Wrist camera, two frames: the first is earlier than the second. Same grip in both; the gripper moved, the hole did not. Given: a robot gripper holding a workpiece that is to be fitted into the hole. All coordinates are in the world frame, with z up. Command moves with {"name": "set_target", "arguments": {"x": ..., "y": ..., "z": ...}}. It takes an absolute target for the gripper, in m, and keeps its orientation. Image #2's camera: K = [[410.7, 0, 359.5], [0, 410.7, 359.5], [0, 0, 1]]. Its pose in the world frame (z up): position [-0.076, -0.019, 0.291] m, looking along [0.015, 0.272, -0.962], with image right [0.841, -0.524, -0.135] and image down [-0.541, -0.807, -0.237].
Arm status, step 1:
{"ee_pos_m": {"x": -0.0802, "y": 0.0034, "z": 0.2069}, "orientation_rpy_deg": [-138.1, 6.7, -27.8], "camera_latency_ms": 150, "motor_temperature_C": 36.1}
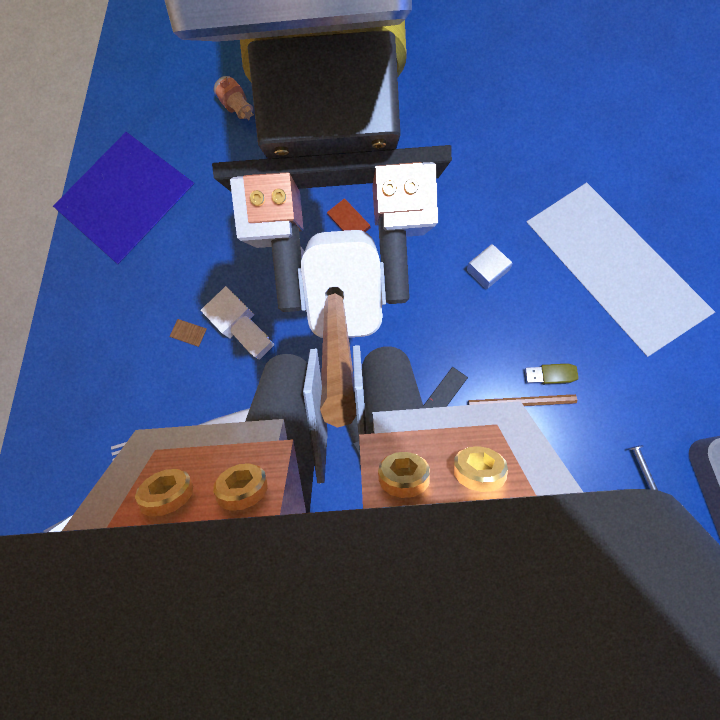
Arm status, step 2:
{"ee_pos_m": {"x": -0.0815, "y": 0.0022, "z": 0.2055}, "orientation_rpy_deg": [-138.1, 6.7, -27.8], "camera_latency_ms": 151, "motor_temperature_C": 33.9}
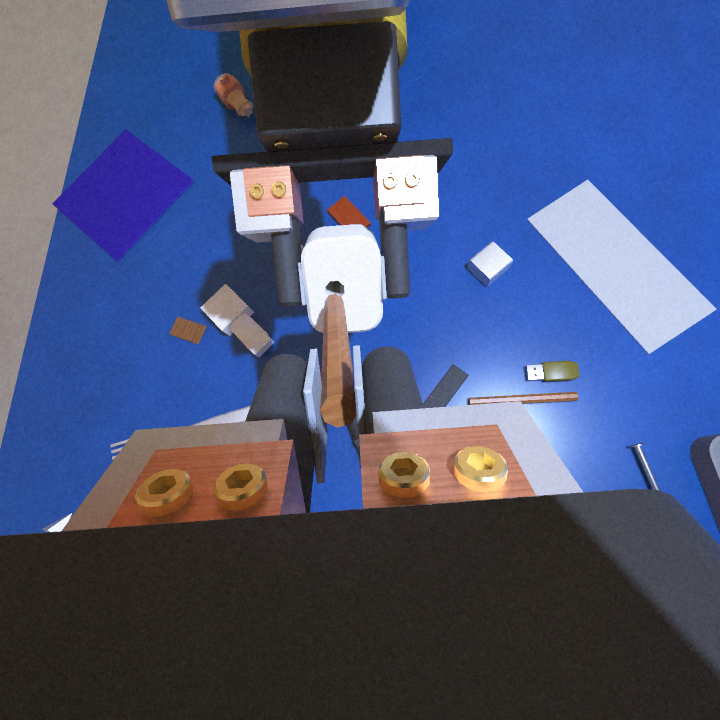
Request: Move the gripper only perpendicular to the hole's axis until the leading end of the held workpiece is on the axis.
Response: {"name": "set_target", "arguments": {"x": -0.0807, "y": 0.0031, "z": 0.2065}}
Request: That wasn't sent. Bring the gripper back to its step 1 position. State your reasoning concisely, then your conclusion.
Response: Now at {"x": -0.0815, "y": 0.0022, "z": 0.2055}
Move by {"x": 0.0013, "y": 0.0012, "z": 0.0014}
x: -0.0815 + 0.0013 = -0.0802
y: 0.0022 + 0.0012 = 0.0034
z: 0.2055 + 0.0014 = 0.2069
Answer: {"name": "set_target", "arguments": {"x": -0.0802, "y": 0.0034, "z": 0.2069}}
